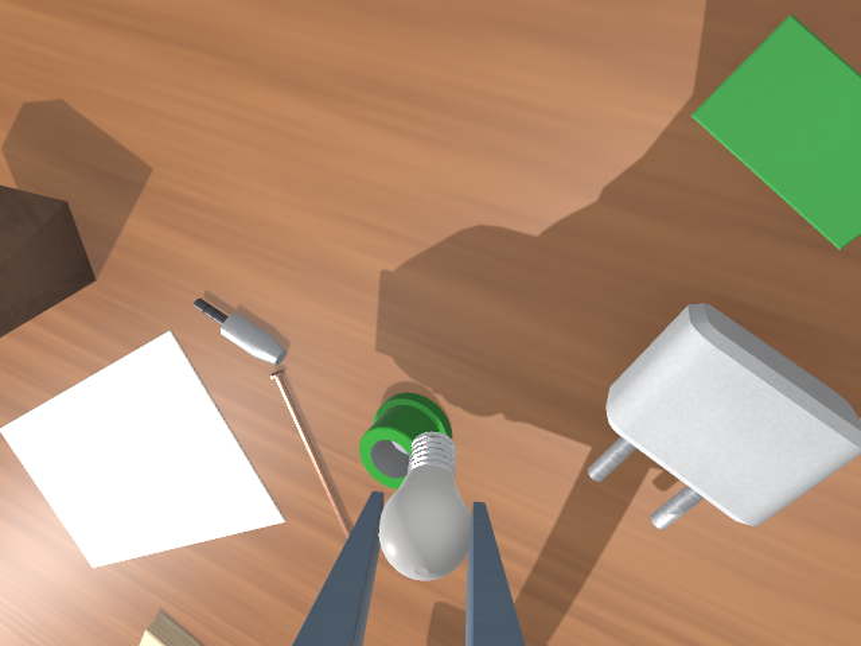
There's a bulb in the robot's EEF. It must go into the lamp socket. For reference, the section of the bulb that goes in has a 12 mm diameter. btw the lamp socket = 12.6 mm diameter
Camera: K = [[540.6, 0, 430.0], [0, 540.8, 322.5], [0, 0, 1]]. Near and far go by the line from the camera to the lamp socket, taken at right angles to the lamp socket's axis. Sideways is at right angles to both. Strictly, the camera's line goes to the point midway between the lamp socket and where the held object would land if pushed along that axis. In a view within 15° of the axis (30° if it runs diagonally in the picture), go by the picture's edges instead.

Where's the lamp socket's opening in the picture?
(390, 459)
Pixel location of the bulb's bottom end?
(433, 447)
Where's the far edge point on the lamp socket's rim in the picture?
(381, 472)
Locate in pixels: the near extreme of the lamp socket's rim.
(400, 445)
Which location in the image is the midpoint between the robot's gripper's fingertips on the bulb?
(427, 514)
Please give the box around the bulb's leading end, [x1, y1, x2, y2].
[412, 430, 455, 462]
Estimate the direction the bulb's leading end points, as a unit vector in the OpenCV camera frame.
[0.08, -0.53, 0.85]
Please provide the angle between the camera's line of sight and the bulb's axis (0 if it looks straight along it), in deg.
45.0°
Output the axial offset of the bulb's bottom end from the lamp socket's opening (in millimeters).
3.1 mm
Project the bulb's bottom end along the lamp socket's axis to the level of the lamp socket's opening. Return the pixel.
(438, 440)
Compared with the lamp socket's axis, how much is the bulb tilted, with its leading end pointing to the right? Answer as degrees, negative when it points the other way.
-20.1
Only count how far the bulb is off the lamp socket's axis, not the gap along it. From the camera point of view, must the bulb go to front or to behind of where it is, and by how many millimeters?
To behind, 15.5 mm
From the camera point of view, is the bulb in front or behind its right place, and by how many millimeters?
In front, 15.5 mm
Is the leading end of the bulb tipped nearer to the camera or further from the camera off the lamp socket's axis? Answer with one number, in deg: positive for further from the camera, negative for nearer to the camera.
-0.5
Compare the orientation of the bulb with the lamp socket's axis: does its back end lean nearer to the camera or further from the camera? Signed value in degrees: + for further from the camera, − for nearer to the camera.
+0.5
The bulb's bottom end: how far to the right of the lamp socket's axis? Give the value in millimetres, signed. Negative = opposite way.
+7.4
